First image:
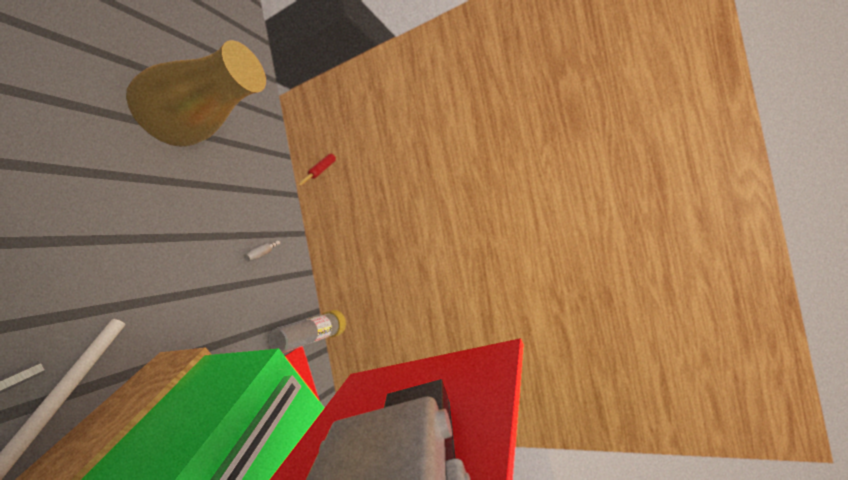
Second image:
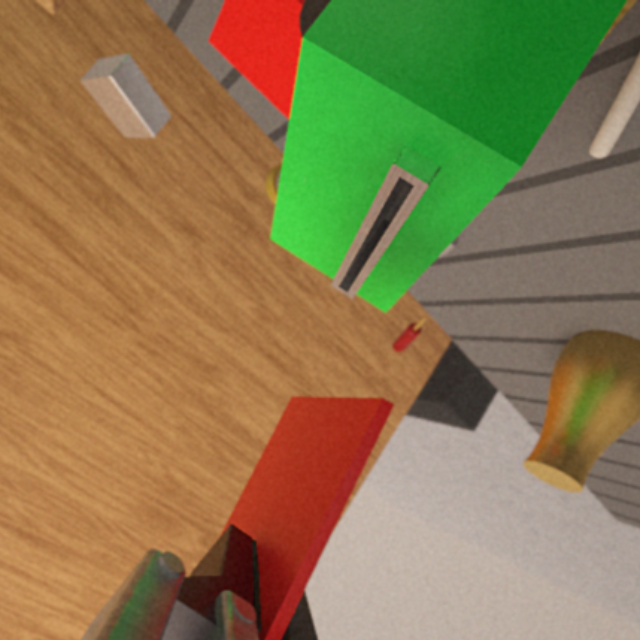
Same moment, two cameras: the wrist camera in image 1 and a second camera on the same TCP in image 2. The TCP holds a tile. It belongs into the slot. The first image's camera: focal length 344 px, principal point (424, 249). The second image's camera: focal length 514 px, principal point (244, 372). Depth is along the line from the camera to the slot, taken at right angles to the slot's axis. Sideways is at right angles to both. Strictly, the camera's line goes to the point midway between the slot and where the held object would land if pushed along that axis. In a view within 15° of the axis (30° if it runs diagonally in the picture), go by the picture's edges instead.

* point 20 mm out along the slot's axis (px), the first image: (286, 453)
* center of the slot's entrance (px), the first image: (250, 450)
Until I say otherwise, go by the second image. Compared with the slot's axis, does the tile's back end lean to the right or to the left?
right
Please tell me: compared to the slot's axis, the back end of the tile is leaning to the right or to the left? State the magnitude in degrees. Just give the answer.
right, 6 deg
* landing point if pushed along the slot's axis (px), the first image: (229, 431)
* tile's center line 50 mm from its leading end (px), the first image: (435, 419)
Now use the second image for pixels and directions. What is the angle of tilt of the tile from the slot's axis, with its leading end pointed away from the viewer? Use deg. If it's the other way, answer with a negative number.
-4
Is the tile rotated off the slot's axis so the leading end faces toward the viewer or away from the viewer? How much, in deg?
toward, 4 deg
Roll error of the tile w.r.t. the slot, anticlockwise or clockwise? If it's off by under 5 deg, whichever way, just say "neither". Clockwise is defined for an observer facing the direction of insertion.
clockwise
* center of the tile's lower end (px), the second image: (331, 399)
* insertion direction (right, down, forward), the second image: [0.56, -0.81, 0.18]
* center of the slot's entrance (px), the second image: (367, 247)
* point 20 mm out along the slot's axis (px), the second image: (327, 307)
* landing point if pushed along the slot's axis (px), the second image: (412, 274)
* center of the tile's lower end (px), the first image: (307, 435)
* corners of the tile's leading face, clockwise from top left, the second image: (291, 396), (383, 397), (394, 404), (299, 400)
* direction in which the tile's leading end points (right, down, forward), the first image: [-0.86, 0.31, 0.40]
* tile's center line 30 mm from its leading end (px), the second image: (275, 509)
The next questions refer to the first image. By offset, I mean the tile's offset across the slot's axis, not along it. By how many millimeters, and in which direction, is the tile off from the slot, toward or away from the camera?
12.2 mm toward the camera
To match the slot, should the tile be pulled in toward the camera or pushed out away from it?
Pushed out
